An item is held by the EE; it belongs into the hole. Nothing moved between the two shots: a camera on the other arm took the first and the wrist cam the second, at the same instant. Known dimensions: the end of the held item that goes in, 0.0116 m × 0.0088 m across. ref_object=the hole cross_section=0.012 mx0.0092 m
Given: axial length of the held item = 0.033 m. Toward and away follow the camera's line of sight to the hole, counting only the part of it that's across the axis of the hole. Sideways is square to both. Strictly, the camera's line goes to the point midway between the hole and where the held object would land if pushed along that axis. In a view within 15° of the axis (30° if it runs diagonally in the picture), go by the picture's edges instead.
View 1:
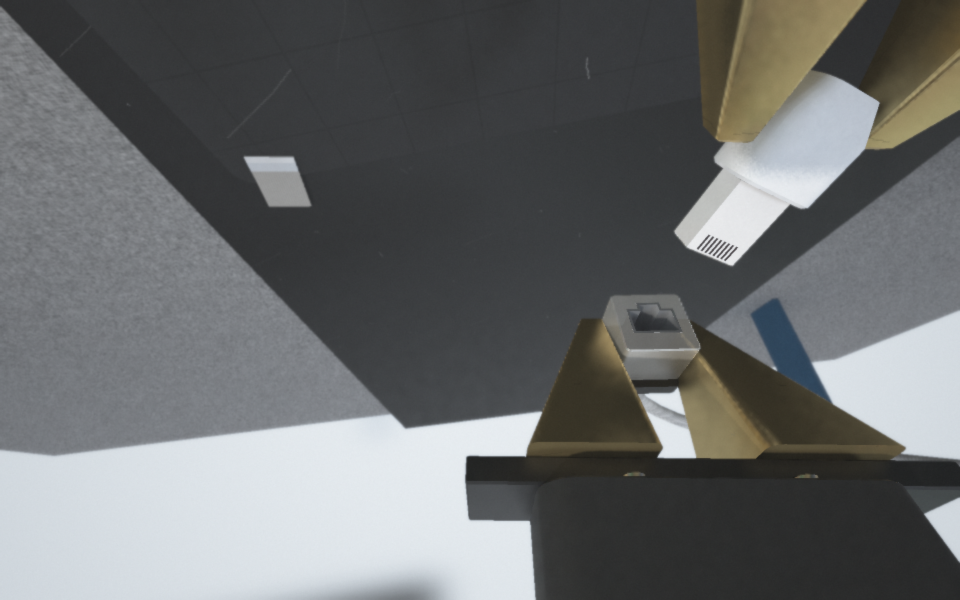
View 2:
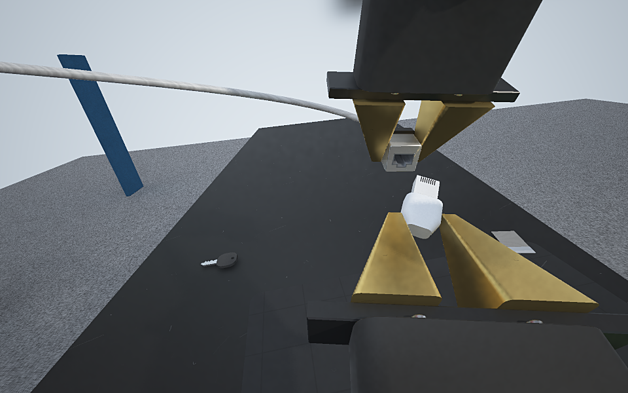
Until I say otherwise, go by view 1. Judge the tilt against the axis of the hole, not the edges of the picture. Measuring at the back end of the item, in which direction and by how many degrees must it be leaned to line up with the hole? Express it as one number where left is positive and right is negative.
+11°

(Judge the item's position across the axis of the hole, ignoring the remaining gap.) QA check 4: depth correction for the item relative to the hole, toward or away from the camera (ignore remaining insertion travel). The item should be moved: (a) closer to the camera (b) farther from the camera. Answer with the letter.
b

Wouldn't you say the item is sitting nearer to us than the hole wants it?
Yes

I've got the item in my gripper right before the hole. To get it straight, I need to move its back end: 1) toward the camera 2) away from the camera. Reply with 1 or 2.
1

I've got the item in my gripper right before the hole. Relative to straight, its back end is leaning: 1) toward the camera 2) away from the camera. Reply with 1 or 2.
2
